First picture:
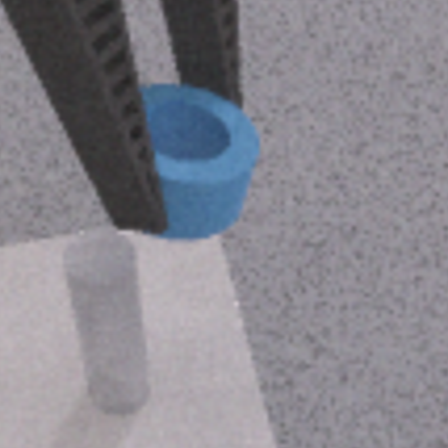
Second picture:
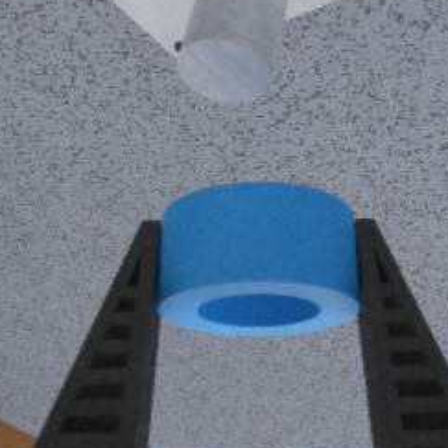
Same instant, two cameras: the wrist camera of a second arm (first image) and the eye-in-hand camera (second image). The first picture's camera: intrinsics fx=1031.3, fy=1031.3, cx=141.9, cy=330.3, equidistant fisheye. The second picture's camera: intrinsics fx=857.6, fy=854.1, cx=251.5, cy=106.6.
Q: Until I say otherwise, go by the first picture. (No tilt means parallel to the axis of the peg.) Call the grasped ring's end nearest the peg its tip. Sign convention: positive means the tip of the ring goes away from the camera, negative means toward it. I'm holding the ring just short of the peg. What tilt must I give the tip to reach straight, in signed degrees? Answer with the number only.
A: 3
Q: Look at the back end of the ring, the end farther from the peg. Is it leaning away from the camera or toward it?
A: Away
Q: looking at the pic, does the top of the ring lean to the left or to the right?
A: right
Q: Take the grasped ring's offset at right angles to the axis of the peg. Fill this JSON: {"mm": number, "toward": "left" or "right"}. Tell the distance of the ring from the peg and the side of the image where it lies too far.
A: {"mm": 17.5, "toward": "right"}
